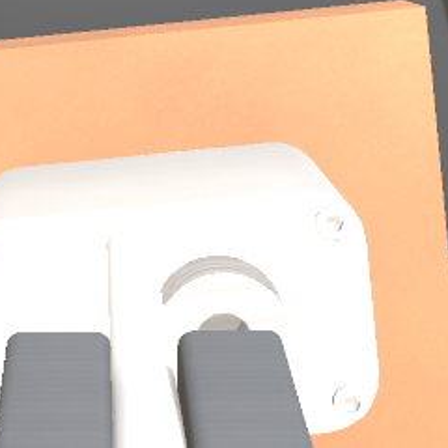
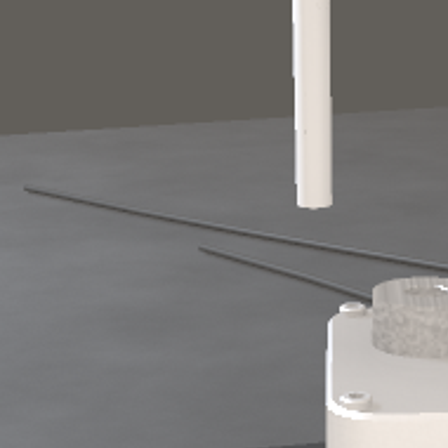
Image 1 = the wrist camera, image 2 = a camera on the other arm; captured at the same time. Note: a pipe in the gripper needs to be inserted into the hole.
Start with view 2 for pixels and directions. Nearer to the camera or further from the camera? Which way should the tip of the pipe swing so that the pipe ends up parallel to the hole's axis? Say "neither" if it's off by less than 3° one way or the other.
neither
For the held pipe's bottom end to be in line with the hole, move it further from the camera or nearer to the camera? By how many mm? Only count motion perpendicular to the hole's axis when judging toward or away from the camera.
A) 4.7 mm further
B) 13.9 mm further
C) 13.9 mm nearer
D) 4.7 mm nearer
B
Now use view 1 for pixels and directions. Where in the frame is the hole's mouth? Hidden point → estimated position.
[224, 342]
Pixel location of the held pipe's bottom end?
[129, 245]
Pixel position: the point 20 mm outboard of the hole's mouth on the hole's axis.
[237, 388]
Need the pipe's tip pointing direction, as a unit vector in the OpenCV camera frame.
[0.00, -0.02, 1.00]
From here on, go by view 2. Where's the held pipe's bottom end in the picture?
[314, 204]
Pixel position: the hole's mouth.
[426, 291]
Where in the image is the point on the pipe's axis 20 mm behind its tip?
[312, 94]
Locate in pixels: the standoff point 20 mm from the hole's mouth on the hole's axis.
[428, 192]
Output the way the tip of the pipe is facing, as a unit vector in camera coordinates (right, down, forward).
[0.01, 0.91, 0.42]
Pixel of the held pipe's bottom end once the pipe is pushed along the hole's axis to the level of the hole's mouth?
[316, 310]
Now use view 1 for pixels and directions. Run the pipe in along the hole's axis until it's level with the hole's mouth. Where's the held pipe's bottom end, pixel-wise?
[127, 212]
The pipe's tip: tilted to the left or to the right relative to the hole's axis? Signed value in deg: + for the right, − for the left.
-0.3
